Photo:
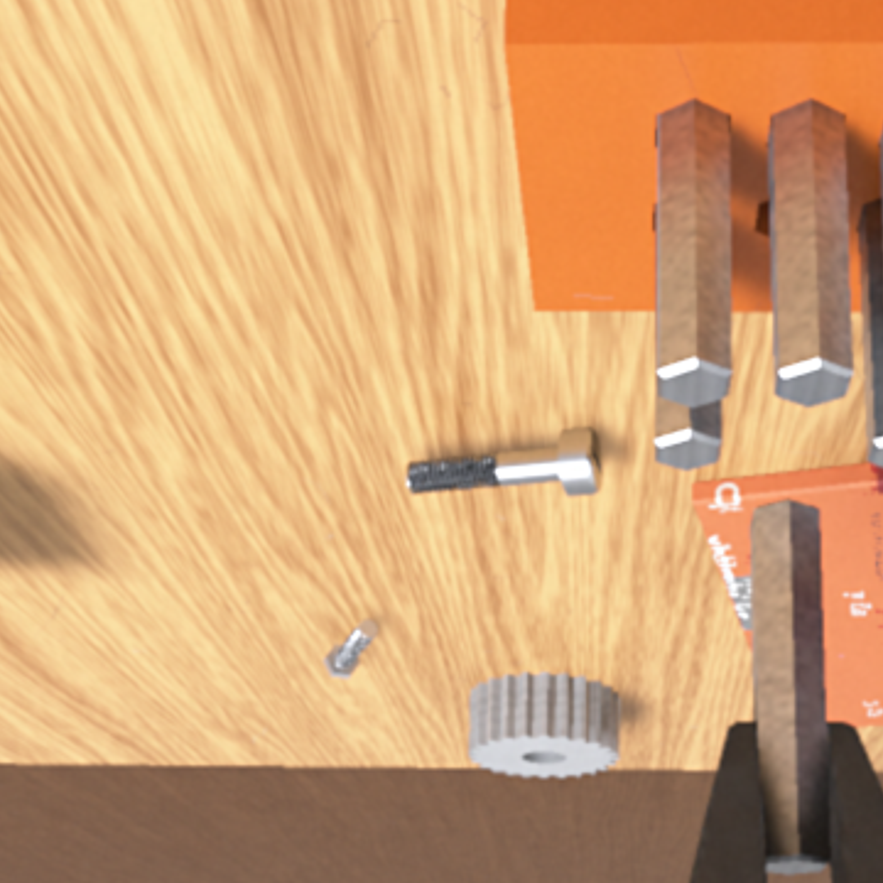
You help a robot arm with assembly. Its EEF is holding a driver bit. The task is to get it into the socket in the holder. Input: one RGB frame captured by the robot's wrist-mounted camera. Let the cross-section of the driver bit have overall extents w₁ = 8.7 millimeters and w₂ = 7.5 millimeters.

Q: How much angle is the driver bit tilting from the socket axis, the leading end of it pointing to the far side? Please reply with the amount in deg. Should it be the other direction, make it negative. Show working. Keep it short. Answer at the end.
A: If it were straight, the driver bit would be seen about 63° from end-on
It's seen about 63° from end-on
Its rear end leans 63 - 63 = 0°
Answer: 0
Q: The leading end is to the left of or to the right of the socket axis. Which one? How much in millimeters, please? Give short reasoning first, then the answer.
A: Leading end at x=784, y=513, socket at x=789, y=217
Gap along the axis ≈ 36.4 mm
Pushed straight in, it lands at x=777, y=235
Its miss has a component of 12.7 px left
Scale that way ≈ 8.51 px/mm
Offset = 12.7 / 8.51 = 1.5 mm
Answer: 1.5 mm left
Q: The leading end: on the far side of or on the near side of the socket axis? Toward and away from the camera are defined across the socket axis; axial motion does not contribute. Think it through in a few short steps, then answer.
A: Leading end at x=784, y=513, socket at x=789, y=217
Gap along the axis ≈ 36.4 mm
Pushed straight in, it lands at x=777, y=235
Its miss has a component of 16.2 px to the far side
Scale that way ≈ 5.72 px/mm
Offset = 16.2 / 5.72 = 2.8 mm
Answer: Far side
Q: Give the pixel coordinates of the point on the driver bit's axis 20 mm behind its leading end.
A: x=788, y=680
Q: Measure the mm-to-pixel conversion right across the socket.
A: 8.6
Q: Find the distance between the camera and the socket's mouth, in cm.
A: 16.7 cm
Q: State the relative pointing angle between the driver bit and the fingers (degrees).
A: 22
